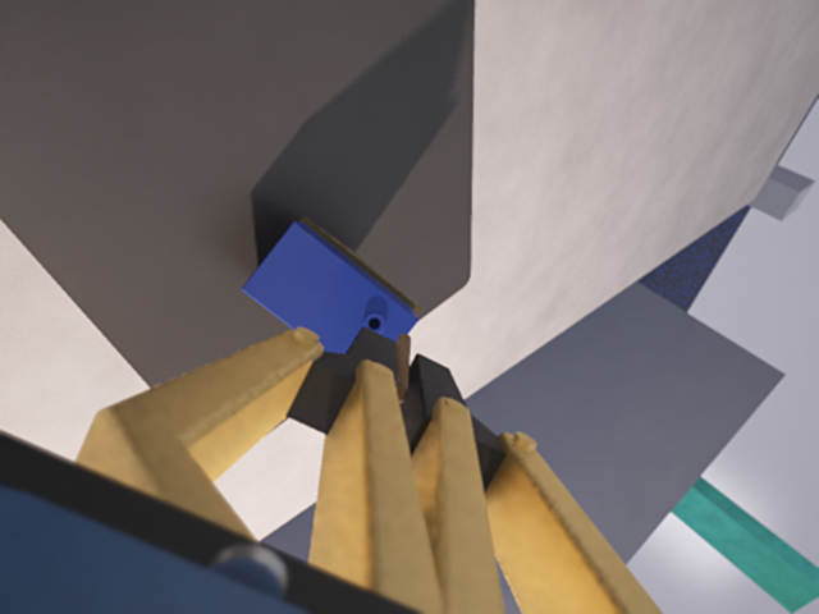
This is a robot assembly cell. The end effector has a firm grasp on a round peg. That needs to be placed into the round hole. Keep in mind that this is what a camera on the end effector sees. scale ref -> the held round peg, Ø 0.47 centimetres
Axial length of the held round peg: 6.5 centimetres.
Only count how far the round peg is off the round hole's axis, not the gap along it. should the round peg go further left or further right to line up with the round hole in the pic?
further left
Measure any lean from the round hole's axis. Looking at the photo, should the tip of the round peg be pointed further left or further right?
It should be pointed further left.
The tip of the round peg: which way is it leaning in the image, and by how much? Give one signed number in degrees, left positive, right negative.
-4°
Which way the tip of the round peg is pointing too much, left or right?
It points too much to the right.
